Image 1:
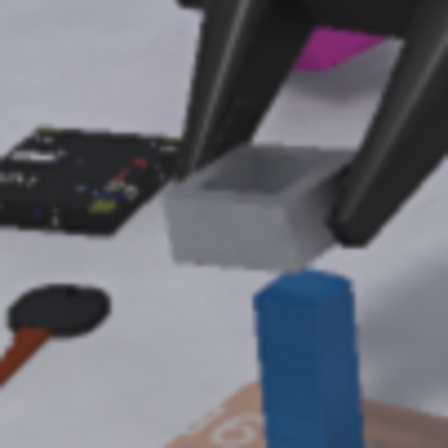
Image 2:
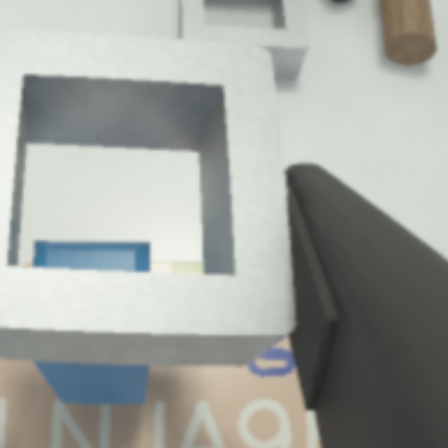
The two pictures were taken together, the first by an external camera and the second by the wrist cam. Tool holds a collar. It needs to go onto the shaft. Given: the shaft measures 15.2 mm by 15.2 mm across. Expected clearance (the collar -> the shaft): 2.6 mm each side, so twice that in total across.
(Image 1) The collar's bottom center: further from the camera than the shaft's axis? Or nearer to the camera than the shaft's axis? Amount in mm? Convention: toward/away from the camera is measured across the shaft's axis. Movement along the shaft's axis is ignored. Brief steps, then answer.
Image 1: bottom at (274, 239), shaft at (302, 279)
Image 2: bottom at (112, 227), shaft at (89, 292)
Let g be the gap along the axis, d the offset away from image 1's camera, and s the offset to the right in image 1
s ≈ -5.0 mm
In image 1 it looks 8.7 mm out along the axis: 0.91 g + 0.42 d = 8.7
In image 2 it looks 6.6 mm out along the axis: 0.3 g - 0.89 d - 0.36 s = 6.6
Solving: g = 10.4 mm, d = -1.9 mm
So: 1.9 mm nearer
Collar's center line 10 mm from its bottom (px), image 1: (266, 194)
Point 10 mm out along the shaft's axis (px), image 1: (298, 236)
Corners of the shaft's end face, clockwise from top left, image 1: (265, 285), (294, 264), (339, 274), (310, 295)
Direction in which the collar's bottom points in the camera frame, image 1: [0.17, 0.95, 0.26]
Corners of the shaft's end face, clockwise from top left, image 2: (46, 249), (134, 250), (134, 336), (42, 335)
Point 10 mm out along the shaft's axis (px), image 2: (83, 266)
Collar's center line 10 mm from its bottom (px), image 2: (119, 189)
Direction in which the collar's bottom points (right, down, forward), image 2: [-0.05, 0.42, 0.91]
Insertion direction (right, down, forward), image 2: [0.05, 0.42, 0.91]
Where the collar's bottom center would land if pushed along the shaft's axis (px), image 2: (114, 258)
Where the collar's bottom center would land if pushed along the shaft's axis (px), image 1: (278, 285)

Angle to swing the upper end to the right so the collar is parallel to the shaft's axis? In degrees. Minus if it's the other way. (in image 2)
-6

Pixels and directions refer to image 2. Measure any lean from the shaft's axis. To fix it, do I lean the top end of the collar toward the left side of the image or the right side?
Left side

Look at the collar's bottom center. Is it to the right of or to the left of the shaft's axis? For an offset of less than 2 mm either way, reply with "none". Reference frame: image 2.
Right

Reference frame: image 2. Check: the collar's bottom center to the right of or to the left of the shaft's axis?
Right
